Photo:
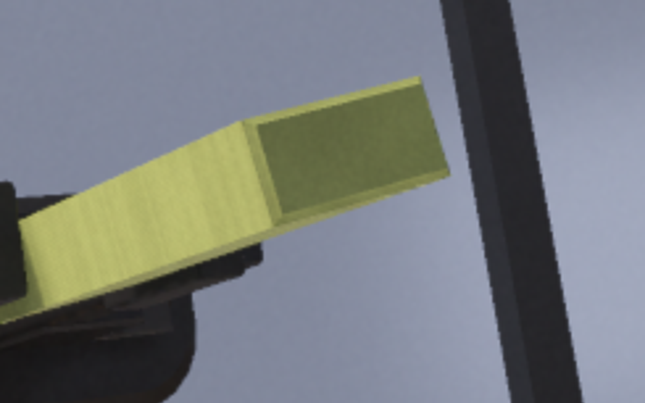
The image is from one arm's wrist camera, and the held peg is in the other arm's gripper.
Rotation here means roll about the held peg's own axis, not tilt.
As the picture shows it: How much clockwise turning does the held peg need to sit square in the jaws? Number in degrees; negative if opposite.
10
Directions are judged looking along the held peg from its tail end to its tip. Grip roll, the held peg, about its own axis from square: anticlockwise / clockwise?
clockwise
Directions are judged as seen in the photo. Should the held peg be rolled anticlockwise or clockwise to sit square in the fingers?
clockwise
